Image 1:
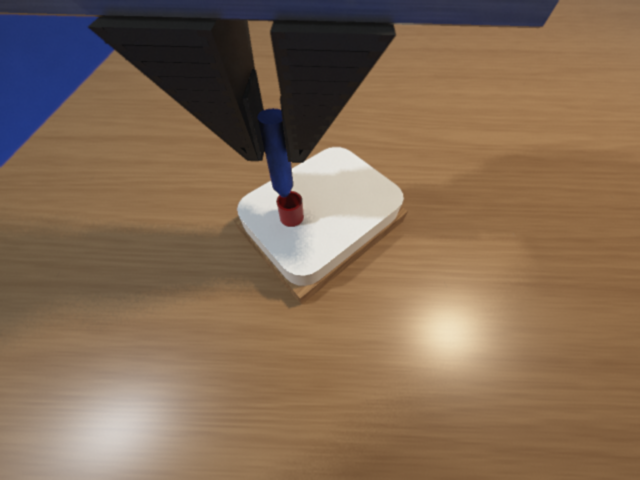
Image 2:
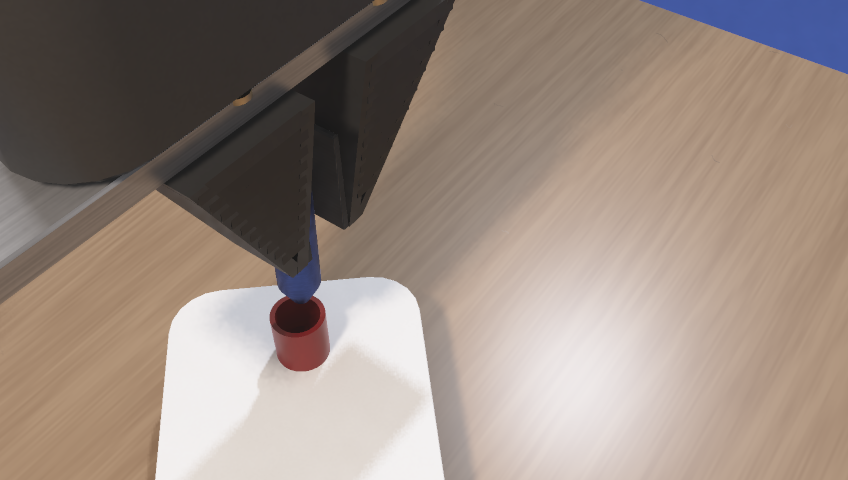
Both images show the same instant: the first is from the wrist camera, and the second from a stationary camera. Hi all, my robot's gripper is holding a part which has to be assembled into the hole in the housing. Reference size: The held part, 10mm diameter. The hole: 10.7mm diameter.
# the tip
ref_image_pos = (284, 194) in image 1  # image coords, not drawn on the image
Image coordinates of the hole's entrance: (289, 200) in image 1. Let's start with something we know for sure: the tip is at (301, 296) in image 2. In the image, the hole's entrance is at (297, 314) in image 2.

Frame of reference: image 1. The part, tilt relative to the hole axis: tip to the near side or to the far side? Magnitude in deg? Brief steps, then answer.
If it were straight, the part would be seen about 42° from end-on
It's seen about 44° from end-on
Its rear end leans 44 - 42 = 2° to the far side, so its tip points to the near side
Answer: 2° to the near side

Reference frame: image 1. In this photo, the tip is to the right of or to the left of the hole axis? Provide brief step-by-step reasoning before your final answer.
Tip at (284, 194), hole at (289, 200)
Gap along the axis ≈ 4.7 mm
Pushed straight in, it lands at (285, 200)
Its miss has a component of 4.0 px left
Scale that way ≈ 2.01 px/mm
Offset = 4.0 / 2.01 = 2.0 mm
Answer: left

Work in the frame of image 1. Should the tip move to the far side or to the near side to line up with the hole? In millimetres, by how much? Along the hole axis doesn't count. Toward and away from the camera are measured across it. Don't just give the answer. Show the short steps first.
Image 1: tip at (284, 194), hole at (289, 200)
Image 2: tip at (301, 296), hole at (297, 314)
Let g be the gap along the axis, d the offset away from image 1's camera, and s the offset to the right in image 1
s ≈ -2.0 mm
In image 1 it looks 3.4 mm out along the axis: 0.65 g + 0.76 d + 0.01 s = 3.4
In image 2 it looks 4.0 mm out along the axis: 0.62 g - 0.46 d - 0.63 s = 4.0
Solving: g = 4.7 mm, d = 0.4 mm
Answer: 0.4 mm to the near side

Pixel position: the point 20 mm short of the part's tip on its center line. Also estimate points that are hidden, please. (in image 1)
(278, 160)

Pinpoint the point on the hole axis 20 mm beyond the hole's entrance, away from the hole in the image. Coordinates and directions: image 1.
(284, 170)

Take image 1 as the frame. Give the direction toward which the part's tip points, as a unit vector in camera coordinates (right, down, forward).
[-0.01, 0.55, 0.84]

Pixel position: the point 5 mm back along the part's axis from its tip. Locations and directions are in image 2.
(299, 283)

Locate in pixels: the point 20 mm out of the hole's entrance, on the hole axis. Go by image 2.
(287, 258)

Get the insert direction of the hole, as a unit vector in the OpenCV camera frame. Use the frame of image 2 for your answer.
[0.00, 0.67, 0.74]

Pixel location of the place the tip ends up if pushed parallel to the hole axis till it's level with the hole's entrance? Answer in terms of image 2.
(303, 309)

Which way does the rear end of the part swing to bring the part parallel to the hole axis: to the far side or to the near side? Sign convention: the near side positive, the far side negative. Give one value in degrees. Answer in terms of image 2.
-1
